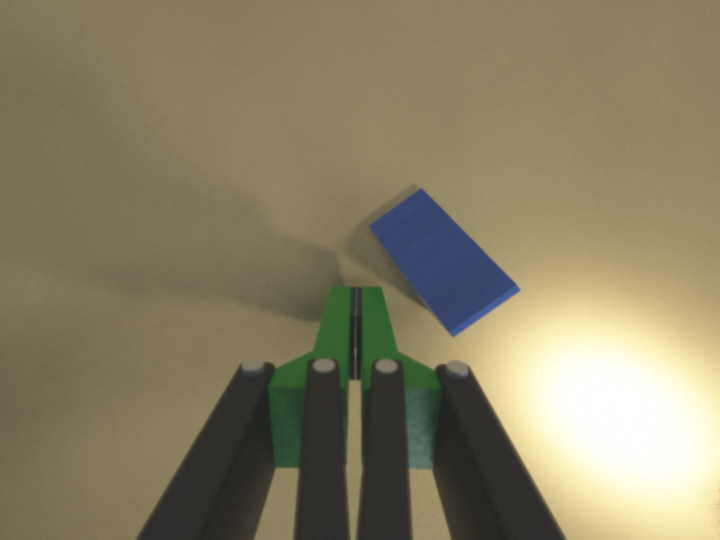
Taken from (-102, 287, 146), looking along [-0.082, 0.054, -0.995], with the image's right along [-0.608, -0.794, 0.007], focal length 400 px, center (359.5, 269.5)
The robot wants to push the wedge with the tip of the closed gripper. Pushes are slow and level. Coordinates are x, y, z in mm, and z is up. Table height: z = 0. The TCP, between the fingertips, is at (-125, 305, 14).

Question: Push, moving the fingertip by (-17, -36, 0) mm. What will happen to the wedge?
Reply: It slides, and turns counterclockwise by about 40° (seen from above).

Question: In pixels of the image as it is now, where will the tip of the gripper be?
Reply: (471, 293)

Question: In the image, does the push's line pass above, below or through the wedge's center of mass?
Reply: Below it
